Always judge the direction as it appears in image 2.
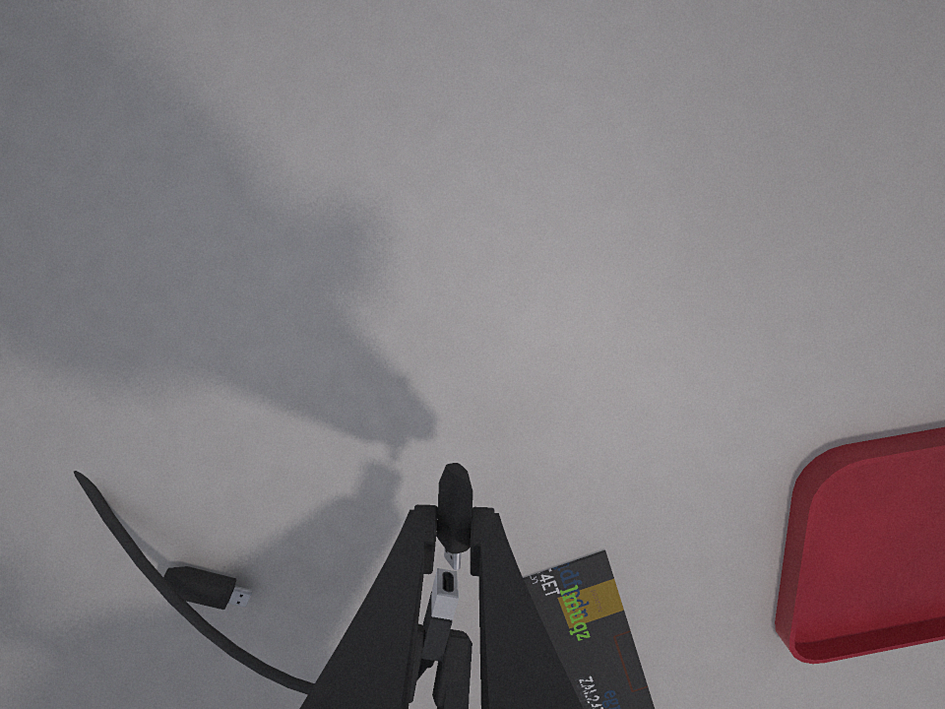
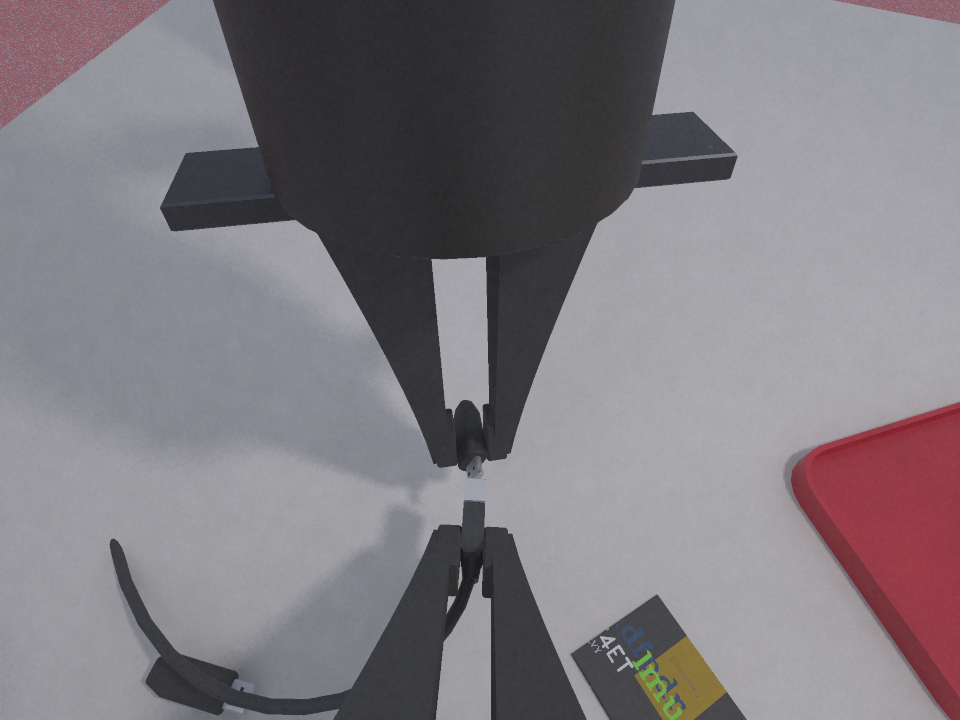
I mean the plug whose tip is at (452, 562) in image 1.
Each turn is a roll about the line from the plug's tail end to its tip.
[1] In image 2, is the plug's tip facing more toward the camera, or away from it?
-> toward
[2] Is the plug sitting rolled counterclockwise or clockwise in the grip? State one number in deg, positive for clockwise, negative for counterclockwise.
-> 28
